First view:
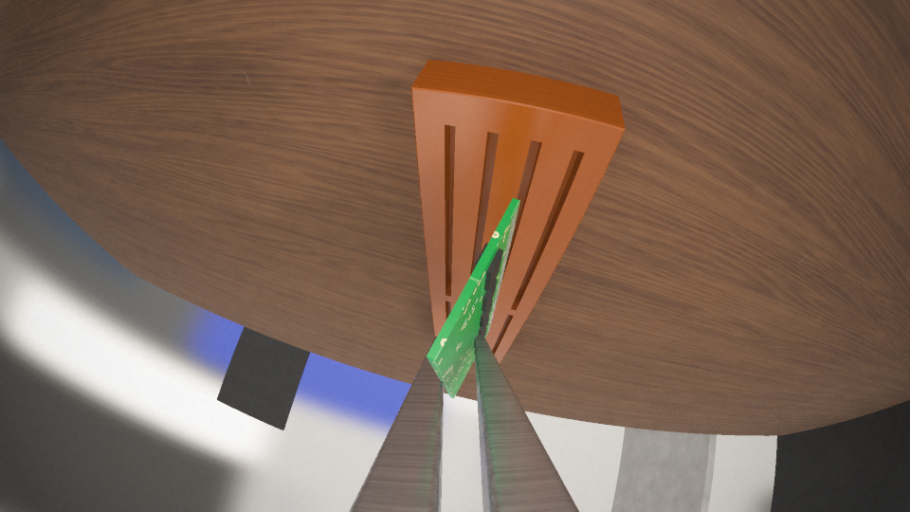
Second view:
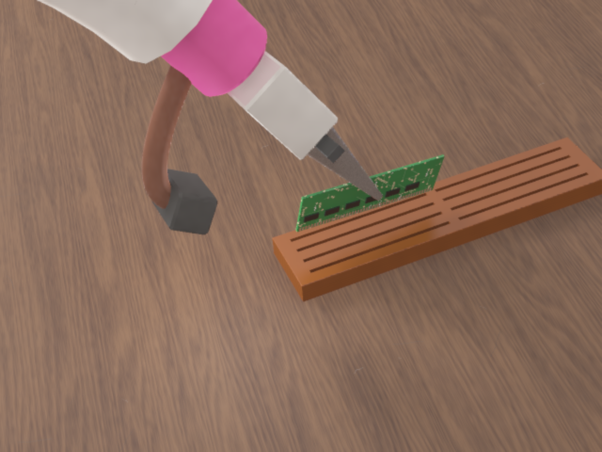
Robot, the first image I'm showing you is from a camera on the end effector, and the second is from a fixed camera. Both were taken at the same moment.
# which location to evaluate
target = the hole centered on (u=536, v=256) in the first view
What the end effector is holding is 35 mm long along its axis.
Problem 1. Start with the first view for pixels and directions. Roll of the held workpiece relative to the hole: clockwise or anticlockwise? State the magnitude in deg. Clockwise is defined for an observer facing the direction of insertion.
1.3° anticlockwise
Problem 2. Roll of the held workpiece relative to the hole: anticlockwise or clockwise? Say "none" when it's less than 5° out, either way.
none
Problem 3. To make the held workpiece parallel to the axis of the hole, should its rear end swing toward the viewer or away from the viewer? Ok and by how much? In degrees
3.0° toward
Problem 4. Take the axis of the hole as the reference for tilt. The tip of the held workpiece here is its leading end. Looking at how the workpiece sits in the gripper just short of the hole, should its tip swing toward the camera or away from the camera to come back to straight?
Its tip should swing 3.0° away from the camera.
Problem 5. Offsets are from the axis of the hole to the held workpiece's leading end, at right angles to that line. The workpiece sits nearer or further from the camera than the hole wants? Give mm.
Nearer, 2.0 mm.
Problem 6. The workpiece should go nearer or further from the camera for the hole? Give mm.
Further, 2.0 mm.
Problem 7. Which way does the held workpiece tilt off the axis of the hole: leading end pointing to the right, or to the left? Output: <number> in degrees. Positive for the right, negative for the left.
14.8
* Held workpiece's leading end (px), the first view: [497, 289]
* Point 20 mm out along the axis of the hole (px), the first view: [529, 310]
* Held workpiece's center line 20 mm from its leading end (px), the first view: [468, 344]
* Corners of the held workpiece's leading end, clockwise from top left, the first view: [511, 204], [519, 207], [490, 327], [486, 326]
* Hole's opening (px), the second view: [359, 216]
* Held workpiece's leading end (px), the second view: [365, 210]
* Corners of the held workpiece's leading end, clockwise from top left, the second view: [299, 229], [428, 189], [429, 191], [300, 231]
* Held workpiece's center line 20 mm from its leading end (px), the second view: [371, 190]
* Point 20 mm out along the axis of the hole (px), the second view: [359, 193]
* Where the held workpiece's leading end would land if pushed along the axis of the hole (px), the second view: [366, 227]
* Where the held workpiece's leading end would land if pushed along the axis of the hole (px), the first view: [505, 248]
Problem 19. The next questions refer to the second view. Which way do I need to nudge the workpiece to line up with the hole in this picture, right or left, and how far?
Left, 3.9 mm
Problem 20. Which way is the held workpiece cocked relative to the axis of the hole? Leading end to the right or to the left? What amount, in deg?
10.0° left
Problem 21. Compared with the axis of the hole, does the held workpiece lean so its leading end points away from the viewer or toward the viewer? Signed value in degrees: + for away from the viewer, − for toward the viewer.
11.3
